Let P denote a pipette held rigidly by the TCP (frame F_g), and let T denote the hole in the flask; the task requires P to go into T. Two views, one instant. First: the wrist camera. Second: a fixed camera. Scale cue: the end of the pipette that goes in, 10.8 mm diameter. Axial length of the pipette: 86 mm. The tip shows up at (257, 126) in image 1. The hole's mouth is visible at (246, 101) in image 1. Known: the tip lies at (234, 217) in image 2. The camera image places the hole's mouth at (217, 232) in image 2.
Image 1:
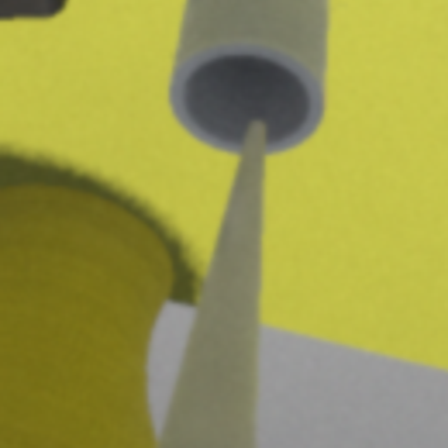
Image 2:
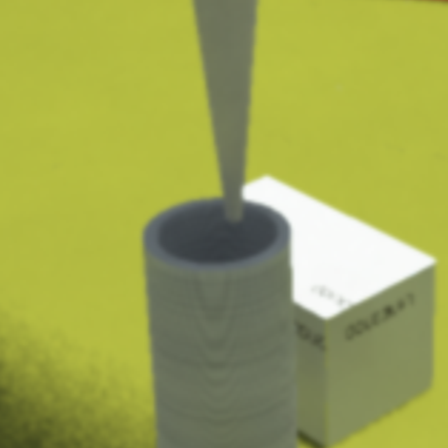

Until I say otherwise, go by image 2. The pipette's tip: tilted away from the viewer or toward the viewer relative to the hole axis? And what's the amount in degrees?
away, 5°
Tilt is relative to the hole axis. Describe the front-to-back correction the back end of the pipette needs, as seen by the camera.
Leaning away from the camera
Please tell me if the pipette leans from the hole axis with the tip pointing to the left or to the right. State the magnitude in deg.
0°
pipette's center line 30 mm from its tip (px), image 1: (223, 346)
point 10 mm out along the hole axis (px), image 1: (238, 161)
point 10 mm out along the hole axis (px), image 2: (213, 165)
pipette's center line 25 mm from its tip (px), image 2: (227, 46)
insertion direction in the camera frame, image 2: [0.03, 0.89, 0.45]
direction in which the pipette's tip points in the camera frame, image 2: [0.03, 0.85, 0.52]
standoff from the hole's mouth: 2.5 mm
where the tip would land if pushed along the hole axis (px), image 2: (234, 233)
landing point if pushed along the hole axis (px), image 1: (259, 112)
